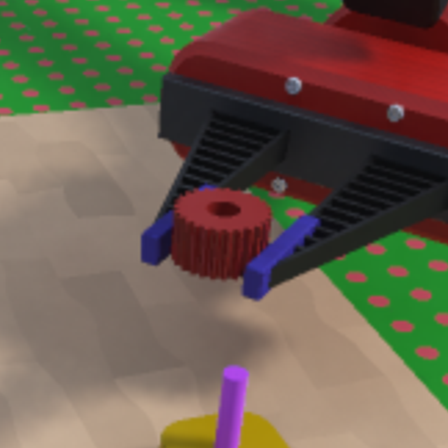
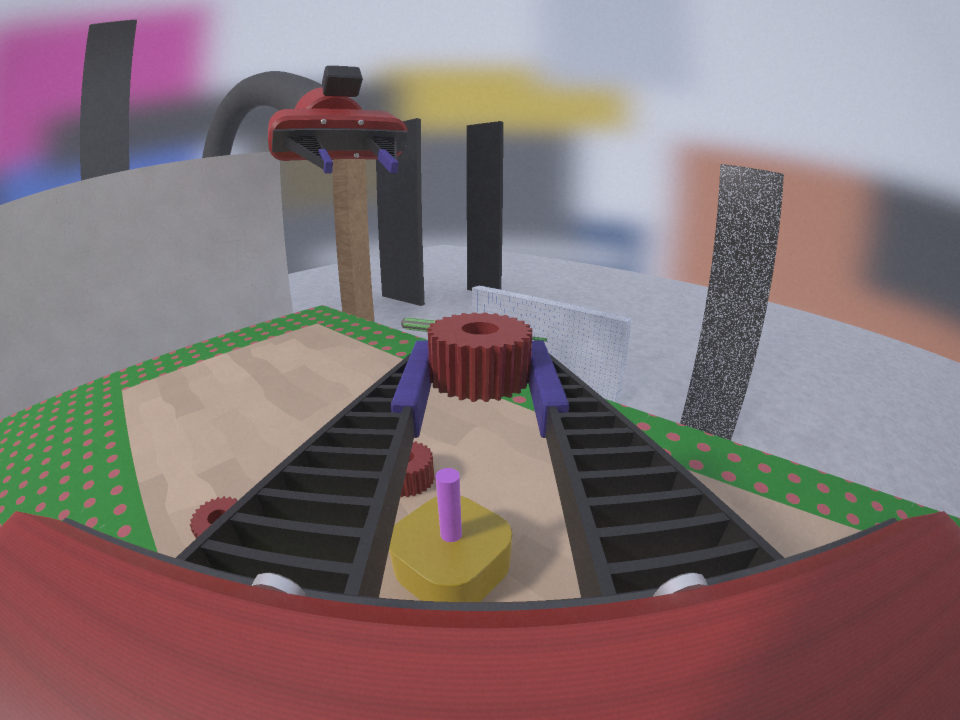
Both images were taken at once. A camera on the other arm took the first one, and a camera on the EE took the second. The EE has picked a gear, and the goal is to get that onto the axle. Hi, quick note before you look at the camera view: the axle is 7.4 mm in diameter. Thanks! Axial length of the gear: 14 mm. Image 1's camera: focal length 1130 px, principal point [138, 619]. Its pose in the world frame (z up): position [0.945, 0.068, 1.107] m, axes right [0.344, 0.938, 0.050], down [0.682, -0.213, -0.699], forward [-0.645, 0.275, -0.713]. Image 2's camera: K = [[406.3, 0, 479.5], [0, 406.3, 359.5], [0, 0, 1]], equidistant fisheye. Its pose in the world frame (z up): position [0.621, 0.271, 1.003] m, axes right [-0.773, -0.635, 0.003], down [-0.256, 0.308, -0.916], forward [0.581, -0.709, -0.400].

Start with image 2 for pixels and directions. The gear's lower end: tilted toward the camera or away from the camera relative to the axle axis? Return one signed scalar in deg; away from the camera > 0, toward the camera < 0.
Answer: 0.7
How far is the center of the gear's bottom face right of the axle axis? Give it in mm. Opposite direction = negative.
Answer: 10
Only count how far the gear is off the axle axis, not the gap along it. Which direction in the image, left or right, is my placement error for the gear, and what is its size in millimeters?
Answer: Right, 10 mm
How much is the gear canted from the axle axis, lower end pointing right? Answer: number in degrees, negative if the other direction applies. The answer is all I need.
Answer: -0.4
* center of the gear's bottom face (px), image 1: [218, 257]
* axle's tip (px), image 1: [235, 373]
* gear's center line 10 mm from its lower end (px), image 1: [221, 222]
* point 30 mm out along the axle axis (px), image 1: [248, 280]
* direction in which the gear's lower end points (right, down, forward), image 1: [-0.05, 0.71, 0.70]
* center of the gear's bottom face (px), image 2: [479, 377]
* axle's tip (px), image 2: [447, 475]
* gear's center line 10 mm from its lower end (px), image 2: [479, 342]
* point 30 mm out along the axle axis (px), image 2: [443, 389]
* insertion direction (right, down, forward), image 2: [0.00, 0.92, 0.40]
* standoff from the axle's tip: 34 mm
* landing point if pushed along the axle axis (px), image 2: [479, 475]
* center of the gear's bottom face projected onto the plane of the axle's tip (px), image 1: [206, 362]
